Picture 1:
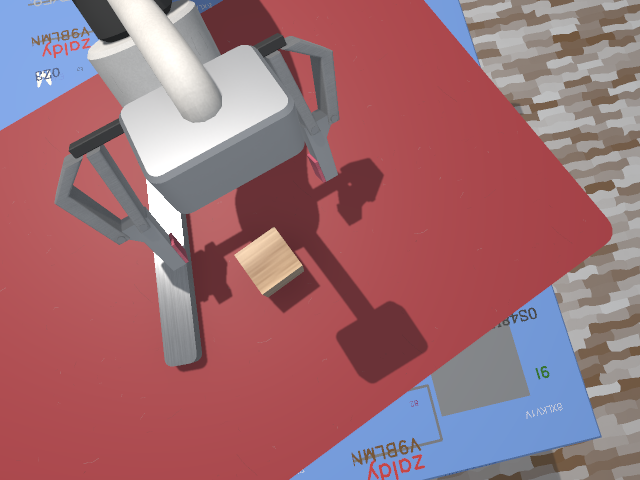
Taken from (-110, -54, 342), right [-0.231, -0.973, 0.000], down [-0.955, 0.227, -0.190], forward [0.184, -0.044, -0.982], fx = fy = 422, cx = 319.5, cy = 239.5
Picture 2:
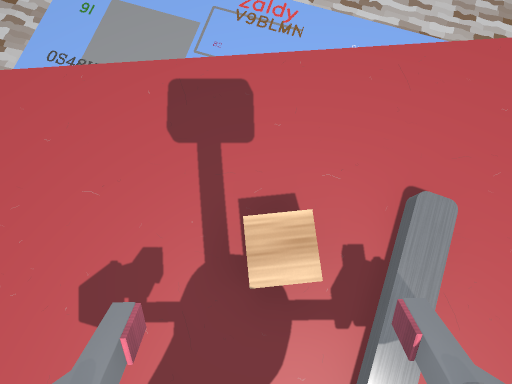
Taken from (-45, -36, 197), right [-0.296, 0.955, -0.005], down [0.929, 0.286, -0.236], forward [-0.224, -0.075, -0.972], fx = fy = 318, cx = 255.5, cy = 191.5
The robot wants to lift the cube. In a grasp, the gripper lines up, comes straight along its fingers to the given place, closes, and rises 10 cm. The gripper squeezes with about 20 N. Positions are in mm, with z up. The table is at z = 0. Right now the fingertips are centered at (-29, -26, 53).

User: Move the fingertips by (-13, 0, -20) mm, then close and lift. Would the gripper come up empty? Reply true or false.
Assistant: false
